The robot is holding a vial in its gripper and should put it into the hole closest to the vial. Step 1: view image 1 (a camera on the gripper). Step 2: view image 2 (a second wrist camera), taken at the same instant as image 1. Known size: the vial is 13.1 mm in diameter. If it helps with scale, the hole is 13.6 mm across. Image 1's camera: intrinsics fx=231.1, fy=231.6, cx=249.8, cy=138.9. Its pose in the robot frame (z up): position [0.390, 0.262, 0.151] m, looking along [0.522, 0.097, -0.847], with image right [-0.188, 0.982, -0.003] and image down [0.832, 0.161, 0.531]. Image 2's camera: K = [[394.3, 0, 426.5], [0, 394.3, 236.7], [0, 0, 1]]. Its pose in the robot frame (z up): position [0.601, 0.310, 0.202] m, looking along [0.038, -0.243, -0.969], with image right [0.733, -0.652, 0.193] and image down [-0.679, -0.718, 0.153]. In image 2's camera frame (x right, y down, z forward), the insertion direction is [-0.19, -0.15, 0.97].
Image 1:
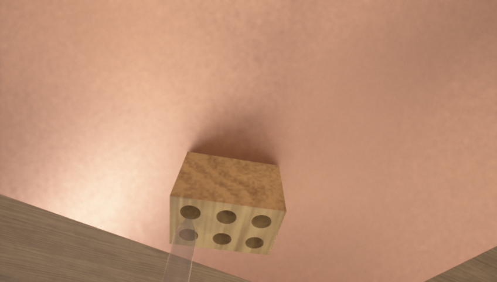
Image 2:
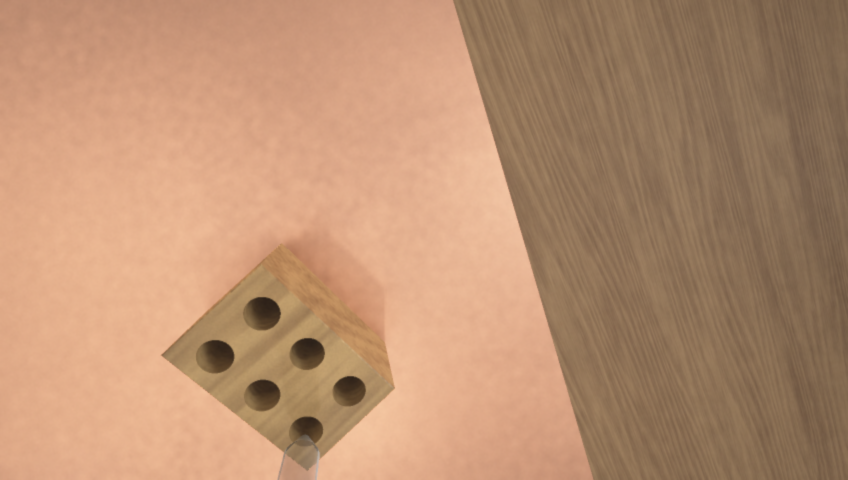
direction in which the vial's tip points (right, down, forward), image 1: [-0.04, -0.58, 0.81]
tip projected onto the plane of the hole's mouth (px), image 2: (305, 431)
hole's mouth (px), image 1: (190, 212)
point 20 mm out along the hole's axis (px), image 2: (300, 466)
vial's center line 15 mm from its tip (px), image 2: (300, 462)
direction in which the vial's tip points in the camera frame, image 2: [-0.20, -0.08, 0.98]
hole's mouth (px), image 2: (306, 431)
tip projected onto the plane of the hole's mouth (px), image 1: (190, 212)
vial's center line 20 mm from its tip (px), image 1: (182, 248)
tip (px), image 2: (304, 438)
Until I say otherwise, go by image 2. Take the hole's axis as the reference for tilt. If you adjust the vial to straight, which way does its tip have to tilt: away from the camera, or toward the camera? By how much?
Toward the camera, 4 degrees
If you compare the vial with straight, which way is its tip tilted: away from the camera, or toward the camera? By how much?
Away from the camera, 4 degrees
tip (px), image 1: (188, 217)
